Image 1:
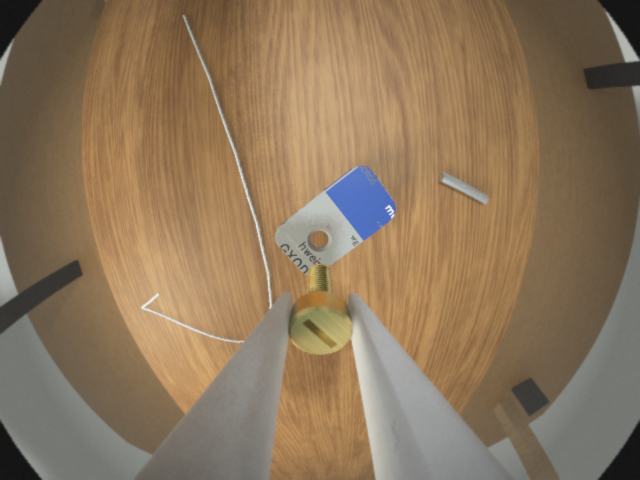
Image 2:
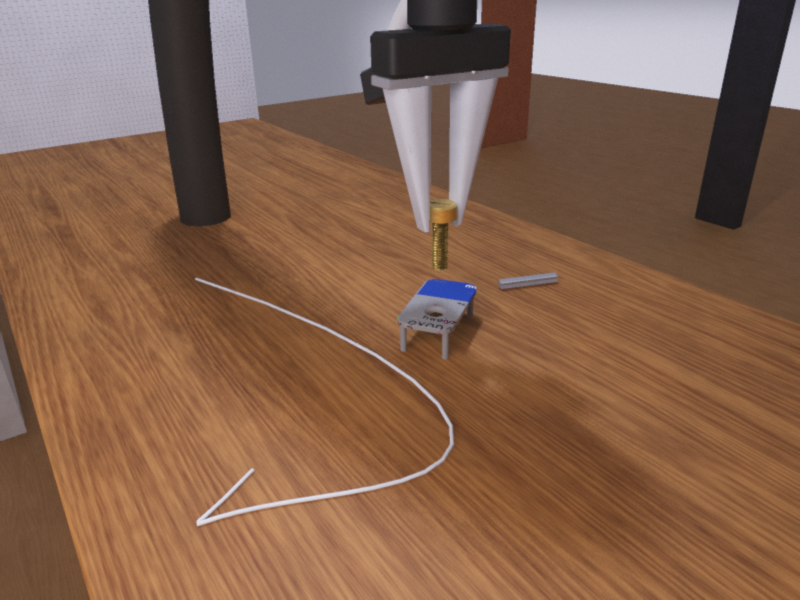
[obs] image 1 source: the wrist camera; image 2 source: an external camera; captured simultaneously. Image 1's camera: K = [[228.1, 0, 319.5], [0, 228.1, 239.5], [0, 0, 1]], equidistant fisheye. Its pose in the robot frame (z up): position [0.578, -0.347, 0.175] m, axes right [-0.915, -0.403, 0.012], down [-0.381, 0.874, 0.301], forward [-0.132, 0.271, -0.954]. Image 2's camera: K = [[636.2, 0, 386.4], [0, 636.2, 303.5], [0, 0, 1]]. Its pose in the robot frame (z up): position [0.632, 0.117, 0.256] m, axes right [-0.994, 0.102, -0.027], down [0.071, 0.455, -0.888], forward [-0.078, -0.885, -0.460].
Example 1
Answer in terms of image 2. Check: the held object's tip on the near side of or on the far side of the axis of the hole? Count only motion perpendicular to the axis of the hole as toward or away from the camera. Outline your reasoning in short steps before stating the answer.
Image 2: tip at (439, 267), hole at (435, 311)
Image 1: tip at (319, 273), hole at (319, 240)
Let g be the gap along the axis, d the offset away from image 2's camera, and s the offset to the right in image 2
s ≈ 2.9 mm
In image 2 it looks 31.8 mm out along the axis: 0.88 g + 0.47 d = 31.8
In image 1 it looks 17.4 mm out along the axis: 0.3 g - 0.77 d + 0.56 s = 17.4
Solving: g = 39.0 mm, d = -5.3 mm
Answer: near side
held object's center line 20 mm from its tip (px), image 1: (319, 292)
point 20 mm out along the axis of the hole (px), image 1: (319, 250)
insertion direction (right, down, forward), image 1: [-0.01, -0.30, 0.95]
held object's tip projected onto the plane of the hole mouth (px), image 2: (439, 314)
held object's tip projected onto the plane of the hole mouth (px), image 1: (318, 248)
